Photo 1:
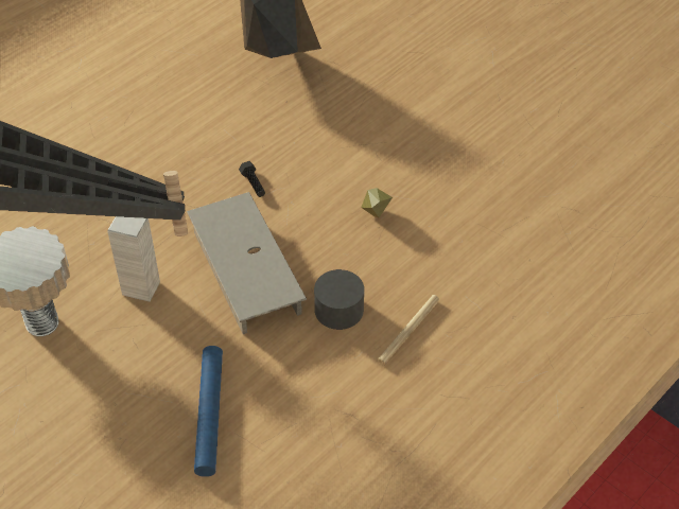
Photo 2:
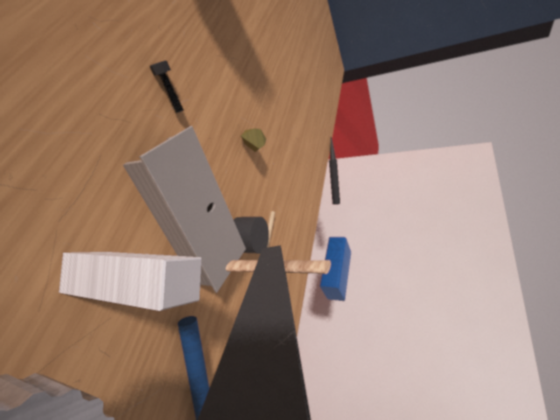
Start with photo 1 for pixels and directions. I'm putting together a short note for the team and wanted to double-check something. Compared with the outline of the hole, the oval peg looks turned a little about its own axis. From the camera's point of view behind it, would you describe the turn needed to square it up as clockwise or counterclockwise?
Counterclockwise
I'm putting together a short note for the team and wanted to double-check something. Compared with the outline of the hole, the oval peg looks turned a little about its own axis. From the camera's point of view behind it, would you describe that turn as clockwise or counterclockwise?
Clockwise
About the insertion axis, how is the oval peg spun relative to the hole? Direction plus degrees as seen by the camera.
CW 16°
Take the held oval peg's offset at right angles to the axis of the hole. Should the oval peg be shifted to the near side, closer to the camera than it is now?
No
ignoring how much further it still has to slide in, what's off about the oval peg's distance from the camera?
it's too close
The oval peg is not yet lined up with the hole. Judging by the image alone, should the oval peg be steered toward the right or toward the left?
Toward the right
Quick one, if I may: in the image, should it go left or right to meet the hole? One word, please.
right
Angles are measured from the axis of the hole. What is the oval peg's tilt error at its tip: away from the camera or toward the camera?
The tip is off by 4° toward the camera.
